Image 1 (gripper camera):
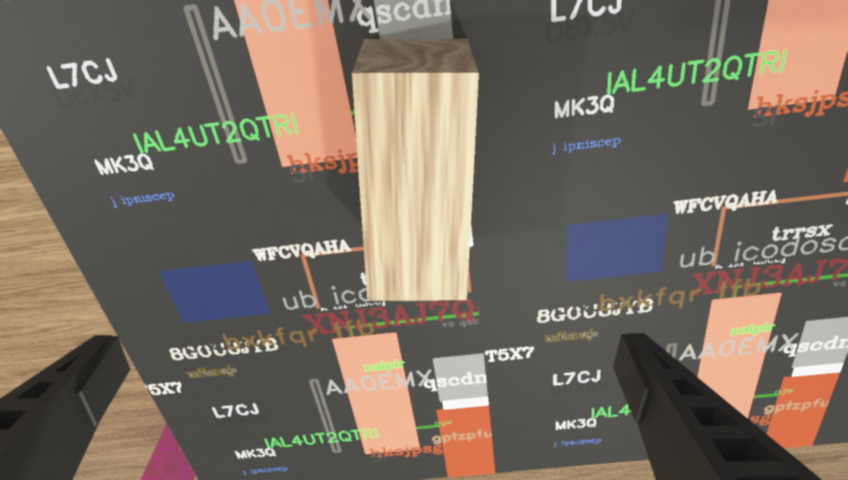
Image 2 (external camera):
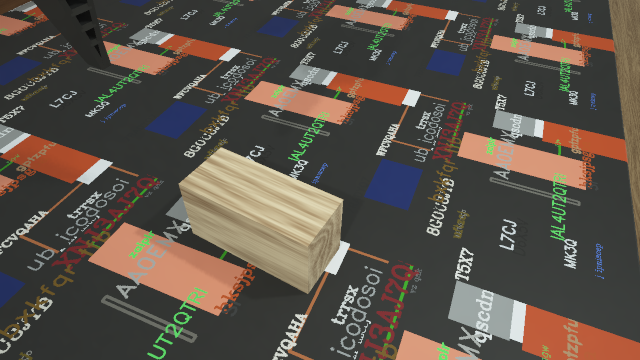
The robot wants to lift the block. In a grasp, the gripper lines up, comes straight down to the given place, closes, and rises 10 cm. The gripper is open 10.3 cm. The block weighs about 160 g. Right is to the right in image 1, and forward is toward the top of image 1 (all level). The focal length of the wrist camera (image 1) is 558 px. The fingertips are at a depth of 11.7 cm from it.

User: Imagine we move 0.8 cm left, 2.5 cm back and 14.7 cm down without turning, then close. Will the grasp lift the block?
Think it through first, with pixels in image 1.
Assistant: Open fingertips: [266, 165] and [492, 164]
Their height above the table: 2.8 cm
Way in: clear.
The fingers overlap it by 2.7 cm from their tips.
Width at the pads: 4.6 cm
Once gripped, the pads press on it head-on.
Weight: about 160 g
Center of mass: [416, 172], 0.4 cm horizontally from the middle of where it's gripped
The pads can hold that.
Answer: Yes.

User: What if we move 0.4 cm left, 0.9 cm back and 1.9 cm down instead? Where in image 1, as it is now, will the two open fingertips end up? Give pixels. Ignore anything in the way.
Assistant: [151, 324] and [569, 322]

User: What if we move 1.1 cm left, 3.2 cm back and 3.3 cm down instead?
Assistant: [170, 352] and [525, 351]
